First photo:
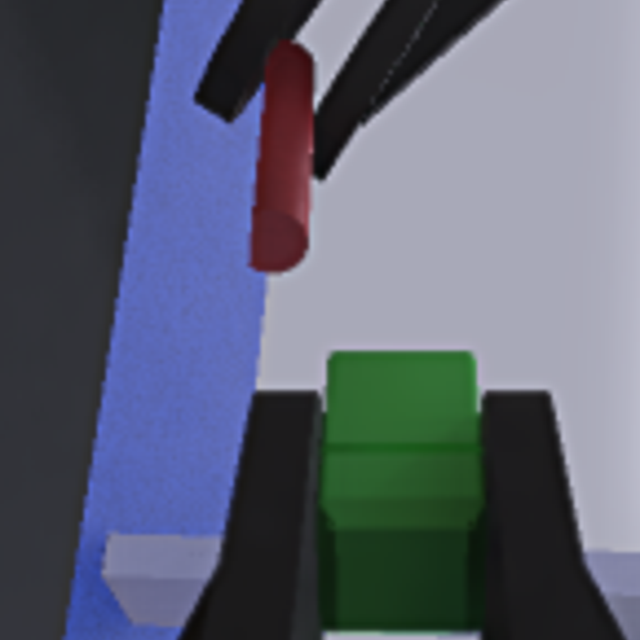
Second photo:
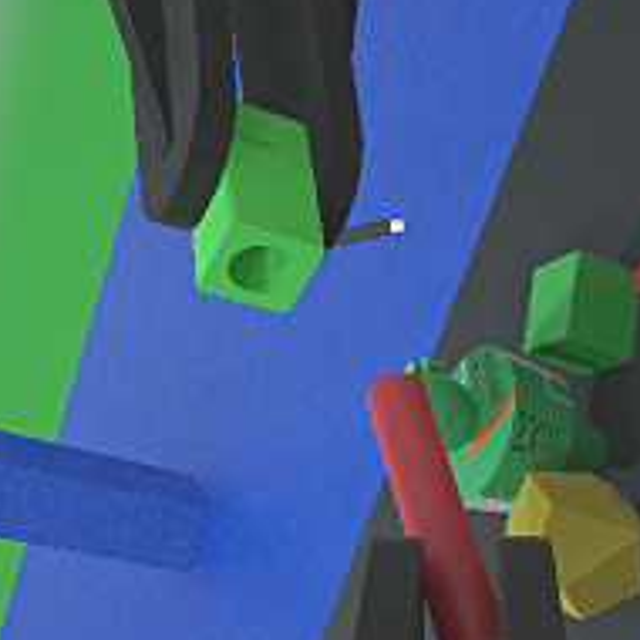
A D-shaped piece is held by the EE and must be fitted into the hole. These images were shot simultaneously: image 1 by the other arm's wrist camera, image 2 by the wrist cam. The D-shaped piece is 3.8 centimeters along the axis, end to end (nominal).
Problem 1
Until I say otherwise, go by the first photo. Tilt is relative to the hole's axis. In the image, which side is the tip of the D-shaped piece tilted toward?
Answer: Right

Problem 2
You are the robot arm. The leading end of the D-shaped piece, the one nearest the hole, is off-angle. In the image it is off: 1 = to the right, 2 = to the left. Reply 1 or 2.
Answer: 1

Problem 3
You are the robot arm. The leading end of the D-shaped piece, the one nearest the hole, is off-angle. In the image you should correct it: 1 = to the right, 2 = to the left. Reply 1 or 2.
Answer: 2

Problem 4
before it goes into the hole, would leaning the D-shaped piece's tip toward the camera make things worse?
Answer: no

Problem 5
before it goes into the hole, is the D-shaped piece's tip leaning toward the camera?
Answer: no

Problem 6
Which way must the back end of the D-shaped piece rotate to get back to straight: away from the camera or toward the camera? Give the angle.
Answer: Away from the camera, 7°

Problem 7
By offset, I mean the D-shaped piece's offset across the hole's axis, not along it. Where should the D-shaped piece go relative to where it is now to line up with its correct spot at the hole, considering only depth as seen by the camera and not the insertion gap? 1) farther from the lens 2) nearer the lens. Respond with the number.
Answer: 1

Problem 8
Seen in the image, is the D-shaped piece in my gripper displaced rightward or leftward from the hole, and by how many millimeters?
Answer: Leftward, 13.2 mm

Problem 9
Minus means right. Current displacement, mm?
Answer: 13.2 mm

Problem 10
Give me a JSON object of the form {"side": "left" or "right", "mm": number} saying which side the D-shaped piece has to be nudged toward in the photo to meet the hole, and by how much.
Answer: {"side": "right", "mm": 13.2}
